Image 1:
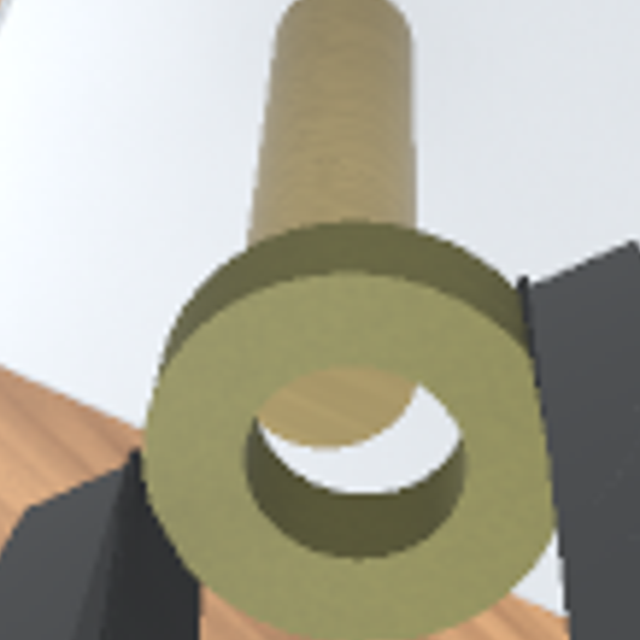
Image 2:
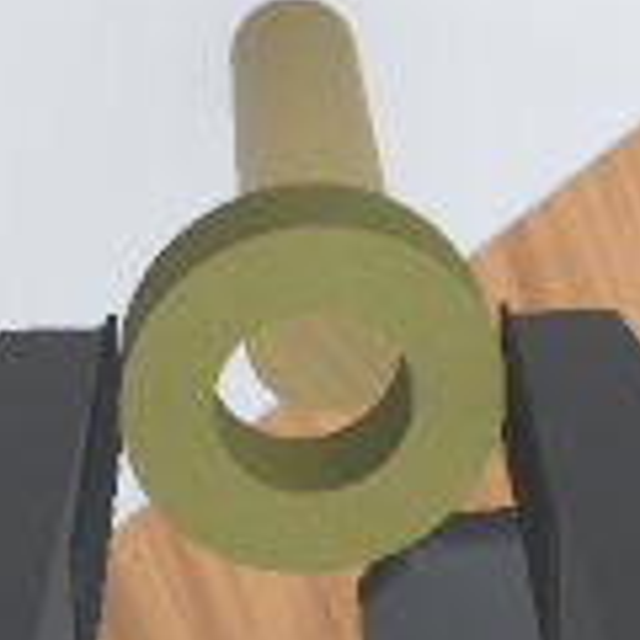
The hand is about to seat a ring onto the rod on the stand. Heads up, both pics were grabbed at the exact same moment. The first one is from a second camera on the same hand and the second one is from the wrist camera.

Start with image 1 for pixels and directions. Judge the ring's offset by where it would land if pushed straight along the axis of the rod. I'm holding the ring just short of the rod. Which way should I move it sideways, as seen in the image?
Left.
